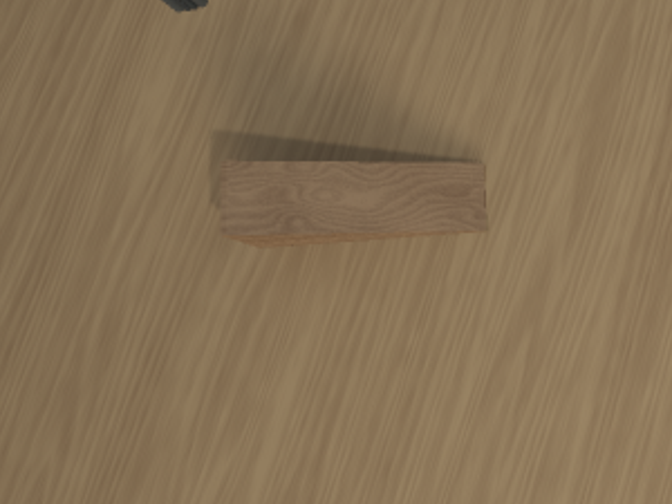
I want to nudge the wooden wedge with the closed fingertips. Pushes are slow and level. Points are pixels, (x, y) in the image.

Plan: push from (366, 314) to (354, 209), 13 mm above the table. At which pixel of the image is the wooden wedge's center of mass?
(330, 203)

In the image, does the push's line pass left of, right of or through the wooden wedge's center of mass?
Right of it

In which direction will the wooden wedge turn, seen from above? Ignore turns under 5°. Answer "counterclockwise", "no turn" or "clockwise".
counterclockwise
